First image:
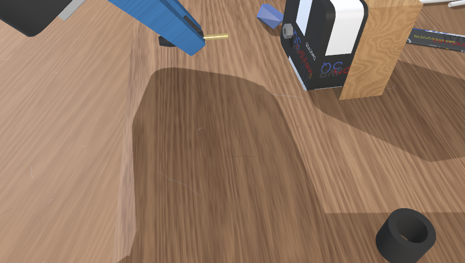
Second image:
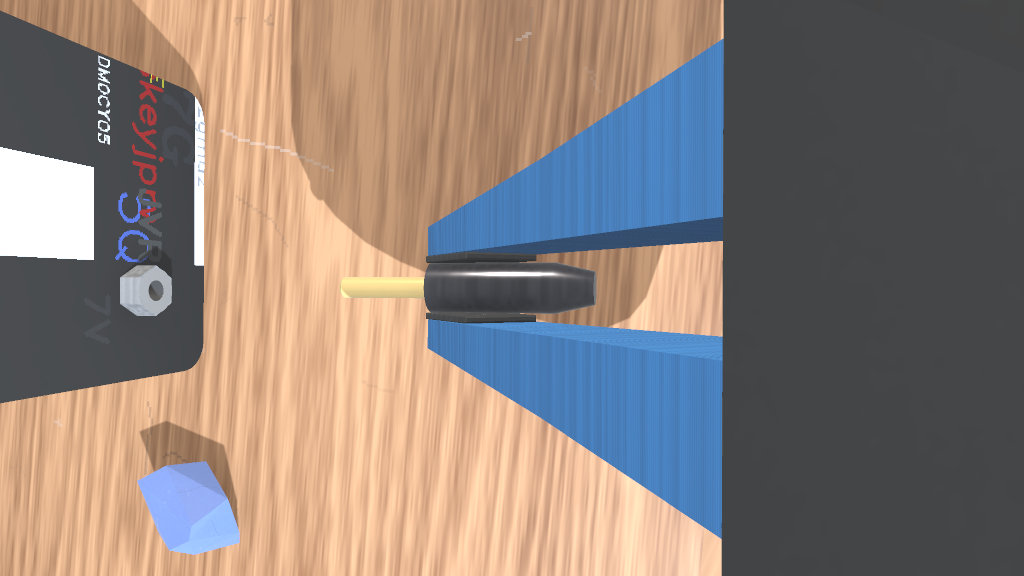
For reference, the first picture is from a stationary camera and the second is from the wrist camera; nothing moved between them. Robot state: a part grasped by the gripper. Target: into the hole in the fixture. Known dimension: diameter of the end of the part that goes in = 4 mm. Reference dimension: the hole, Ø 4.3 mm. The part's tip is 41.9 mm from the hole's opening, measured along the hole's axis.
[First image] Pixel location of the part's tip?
(228, 35)

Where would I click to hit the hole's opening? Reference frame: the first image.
(284, 31)

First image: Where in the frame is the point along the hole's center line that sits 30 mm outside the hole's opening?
(244, 34)

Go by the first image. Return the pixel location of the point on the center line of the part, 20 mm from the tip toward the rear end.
(200, 37)

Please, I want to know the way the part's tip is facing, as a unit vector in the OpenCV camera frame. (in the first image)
[0.98, -0.12, 0.18]

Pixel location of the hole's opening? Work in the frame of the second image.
(156, 290)

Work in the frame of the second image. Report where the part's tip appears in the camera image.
(342, 287)

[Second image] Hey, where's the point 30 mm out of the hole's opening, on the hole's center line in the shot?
(288, 291)

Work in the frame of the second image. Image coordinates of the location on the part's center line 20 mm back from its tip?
(442, 287)

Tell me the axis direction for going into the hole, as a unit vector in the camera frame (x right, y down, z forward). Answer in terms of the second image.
[-0.98, 0.00, 0.21]

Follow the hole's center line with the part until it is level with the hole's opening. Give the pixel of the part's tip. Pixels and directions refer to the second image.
(153, 286)

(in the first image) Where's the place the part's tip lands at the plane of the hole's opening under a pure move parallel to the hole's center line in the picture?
(285, 31)

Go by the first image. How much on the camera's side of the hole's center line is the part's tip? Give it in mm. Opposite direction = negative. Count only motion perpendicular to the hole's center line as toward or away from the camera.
1.1

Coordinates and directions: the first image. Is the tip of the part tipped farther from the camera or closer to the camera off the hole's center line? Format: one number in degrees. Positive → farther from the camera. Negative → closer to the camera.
0.0

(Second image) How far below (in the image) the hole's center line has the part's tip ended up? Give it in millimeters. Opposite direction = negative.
-0.8

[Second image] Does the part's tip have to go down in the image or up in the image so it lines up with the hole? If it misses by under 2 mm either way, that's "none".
none

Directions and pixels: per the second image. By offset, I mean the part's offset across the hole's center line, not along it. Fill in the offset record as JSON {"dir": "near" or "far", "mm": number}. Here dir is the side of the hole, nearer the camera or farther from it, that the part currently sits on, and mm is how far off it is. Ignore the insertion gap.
{"dir": "near", "mm": 0.7}

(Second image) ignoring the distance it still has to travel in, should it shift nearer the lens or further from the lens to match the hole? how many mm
further from the lens, 0.7 mm

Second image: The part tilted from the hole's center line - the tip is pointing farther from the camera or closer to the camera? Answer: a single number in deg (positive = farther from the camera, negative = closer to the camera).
0.0
